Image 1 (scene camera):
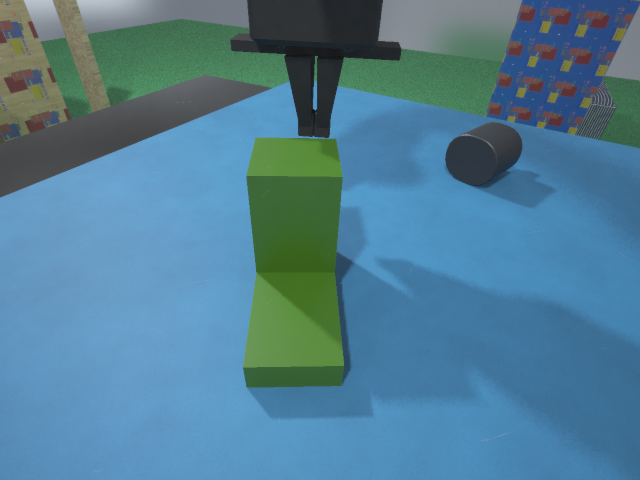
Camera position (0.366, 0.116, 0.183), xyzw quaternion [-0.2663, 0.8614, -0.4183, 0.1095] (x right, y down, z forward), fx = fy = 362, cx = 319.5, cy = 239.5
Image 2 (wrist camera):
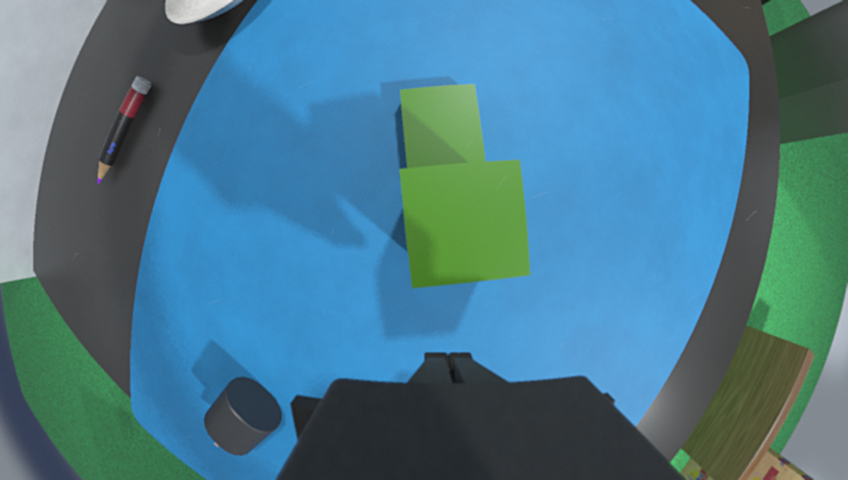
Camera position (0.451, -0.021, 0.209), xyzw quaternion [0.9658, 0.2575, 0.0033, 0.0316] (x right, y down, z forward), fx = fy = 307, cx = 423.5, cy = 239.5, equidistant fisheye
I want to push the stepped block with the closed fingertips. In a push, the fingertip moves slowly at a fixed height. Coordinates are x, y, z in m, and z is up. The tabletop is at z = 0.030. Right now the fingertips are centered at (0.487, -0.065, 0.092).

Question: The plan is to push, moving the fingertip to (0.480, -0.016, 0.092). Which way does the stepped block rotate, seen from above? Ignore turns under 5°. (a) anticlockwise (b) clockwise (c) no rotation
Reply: a

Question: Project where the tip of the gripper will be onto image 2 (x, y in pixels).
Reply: (496, 246)

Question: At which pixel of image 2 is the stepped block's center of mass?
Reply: (453, 199)

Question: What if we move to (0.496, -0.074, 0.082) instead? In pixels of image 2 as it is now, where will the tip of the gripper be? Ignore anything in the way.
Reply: (453, 371)

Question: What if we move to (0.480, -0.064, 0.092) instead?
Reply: (434, 350)
